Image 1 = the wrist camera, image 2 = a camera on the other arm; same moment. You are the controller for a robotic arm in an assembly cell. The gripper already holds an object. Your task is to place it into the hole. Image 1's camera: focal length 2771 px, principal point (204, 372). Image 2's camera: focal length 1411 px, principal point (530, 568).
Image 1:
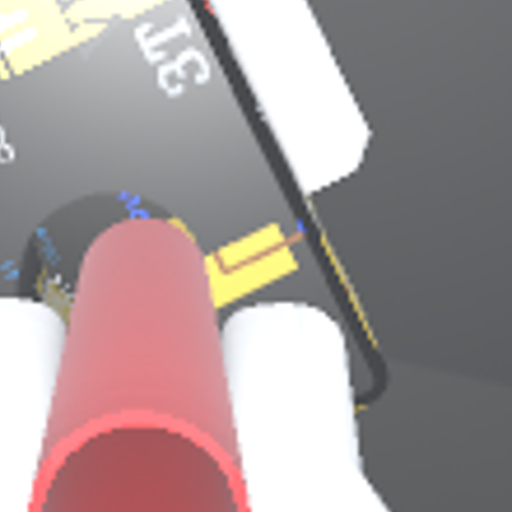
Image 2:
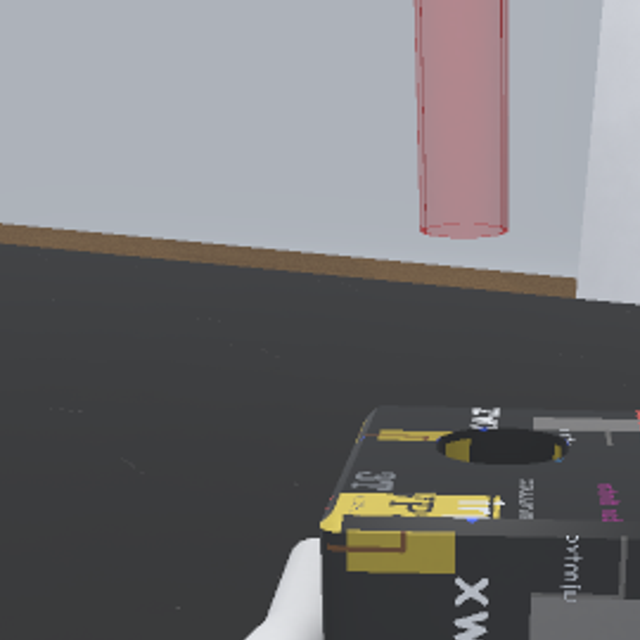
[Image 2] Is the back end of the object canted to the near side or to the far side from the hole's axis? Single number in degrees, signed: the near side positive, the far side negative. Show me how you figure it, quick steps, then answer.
If it were straight, the object would be seen about 83° from end-on
It's seen about 81° from end-on
Its back end leans 83 - 81 = 2° to the near side, so its tip points to the far side
Answer: +2
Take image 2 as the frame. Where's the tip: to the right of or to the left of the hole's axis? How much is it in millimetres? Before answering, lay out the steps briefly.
Tip at (464, 230), hole at (502, 445)
Gap along the axis ≈ 21.6 mm
Pushed straight in, it lands at (462, 450)
Its miss has a component of 39.6 px left
Scale that way ≈ 9.93 px/mm
Offset = 39.6 / 9.93 = 4.0 mm
Answer: 4.0 mm left
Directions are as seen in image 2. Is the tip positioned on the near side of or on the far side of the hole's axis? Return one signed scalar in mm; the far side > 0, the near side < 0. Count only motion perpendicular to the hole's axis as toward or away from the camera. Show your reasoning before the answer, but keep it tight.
Tip at (464, 230), hole at (502, 445)
Gap along the axis ≈ 21.6 mm
Pushed straight in, it lands at (462, 450)
Its miss has a component of 5.8 px to the near side
Scale that way ≈ 2.71 px/mm
Offset = 5.8 / 2.71 = 2.1 mm
Answer: -2.1
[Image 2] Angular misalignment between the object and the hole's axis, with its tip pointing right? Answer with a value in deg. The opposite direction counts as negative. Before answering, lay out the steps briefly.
Tip at (464, 230)
10 mm back along its center line: (462, 120)
If it were straight, that would be at (465, 119)
The difference has a component of 2.3 px left
At about 10.88 px/mm, that's 2.3 / 10.88 = 0.2 mm
Its back end leans asin(0.2 / 10) = 1° that way, so its tip points right
Answer: +1
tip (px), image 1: (144, 282)
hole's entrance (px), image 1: (111, 287)
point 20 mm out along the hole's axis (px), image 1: (106, 335)
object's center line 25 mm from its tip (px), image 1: (143, 333)
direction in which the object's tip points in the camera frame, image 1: [-0.02, -0.15, 0.99]
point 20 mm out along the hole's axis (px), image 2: (506, 245)
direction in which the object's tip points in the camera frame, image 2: [0.00, 0.92, 0.38]
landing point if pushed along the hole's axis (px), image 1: (146, 236)
